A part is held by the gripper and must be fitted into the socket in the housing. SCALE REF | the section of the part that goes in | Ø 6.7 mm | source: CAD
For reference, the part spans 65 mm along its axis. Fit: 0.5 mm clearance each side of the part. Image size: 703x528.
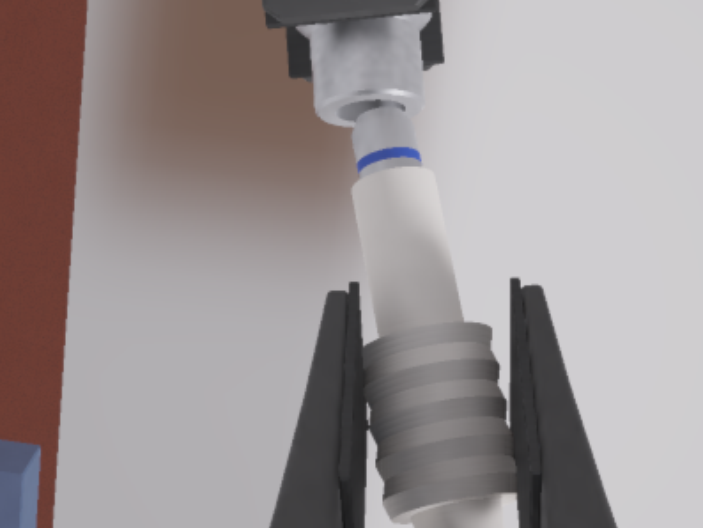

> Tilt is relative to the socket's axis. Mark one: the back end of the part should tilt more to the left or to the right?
left

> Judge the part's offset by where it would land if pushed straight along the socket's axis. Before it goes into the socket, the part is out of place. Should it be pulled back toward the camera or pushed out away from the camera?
Pushed out

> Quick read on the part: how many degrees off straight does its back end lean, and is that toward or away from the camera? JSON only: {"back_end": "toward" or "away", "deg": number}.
{"back_end": "toward", "deg": 5}

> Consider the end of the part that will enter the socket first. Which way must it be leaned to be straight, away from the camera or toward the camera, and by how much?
Toward the camera, 5°

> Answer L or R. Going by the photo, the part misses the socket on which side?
R

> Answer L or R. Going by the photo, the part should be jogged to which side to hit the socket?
L
